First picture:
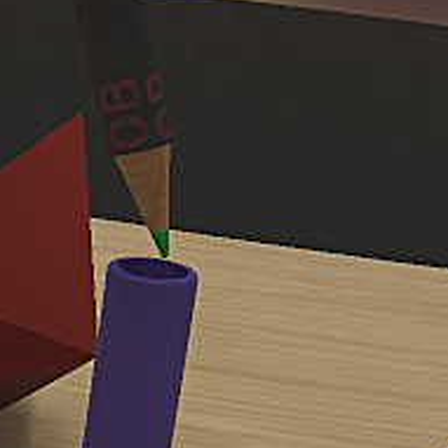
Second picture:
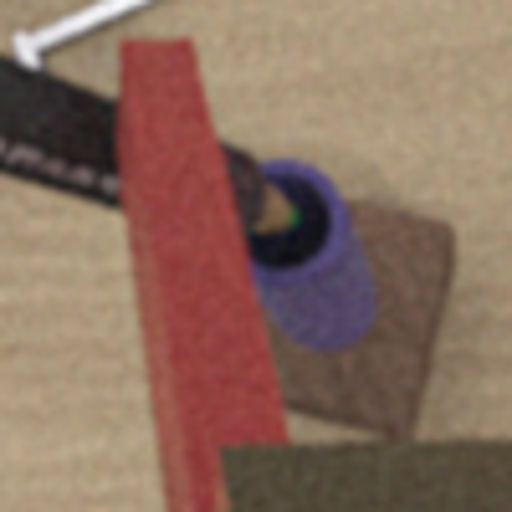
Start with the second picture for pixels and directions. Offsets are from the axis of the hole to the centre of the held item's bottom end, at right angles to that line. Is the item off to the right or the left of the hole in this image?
The right

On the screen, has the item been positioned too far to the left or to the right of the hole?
It has been positioned too far to the right.

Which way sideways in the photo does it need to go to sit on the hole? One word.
left

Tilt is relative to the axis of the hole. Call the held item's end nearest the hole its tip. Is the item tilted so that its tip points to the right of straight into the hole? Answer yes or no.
yes

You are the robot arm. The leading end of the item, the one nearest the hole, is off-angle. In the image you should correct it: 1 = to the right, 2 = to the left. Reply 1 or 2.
2
